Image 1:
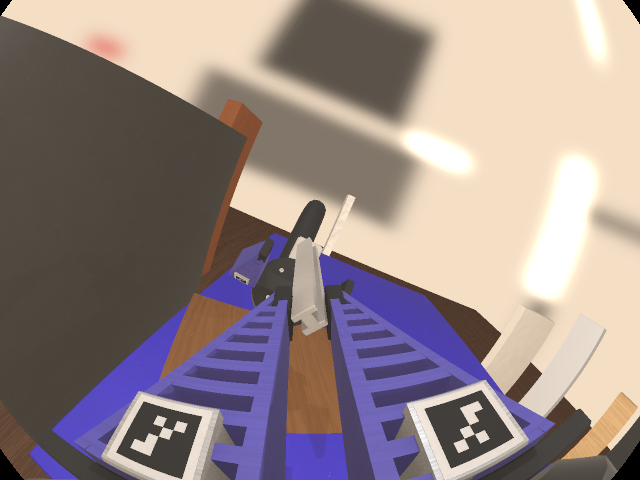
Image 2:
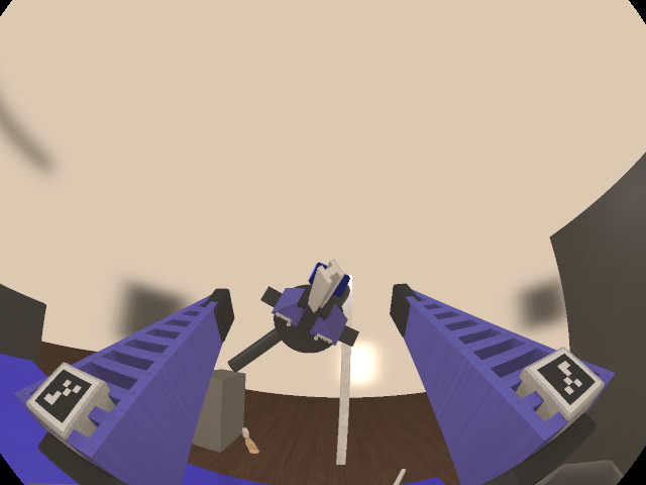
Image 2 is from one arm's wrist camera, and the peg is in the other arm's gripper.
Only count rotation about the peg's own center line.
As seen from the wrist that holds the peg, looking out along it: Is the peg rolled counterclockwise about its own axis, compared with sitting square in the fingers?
Yes

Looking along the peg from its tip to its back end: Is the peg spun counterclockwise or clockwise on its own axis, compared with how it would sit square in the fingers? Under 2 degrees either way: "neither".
Clockwise

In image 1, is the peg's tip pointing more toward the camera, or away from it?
Away
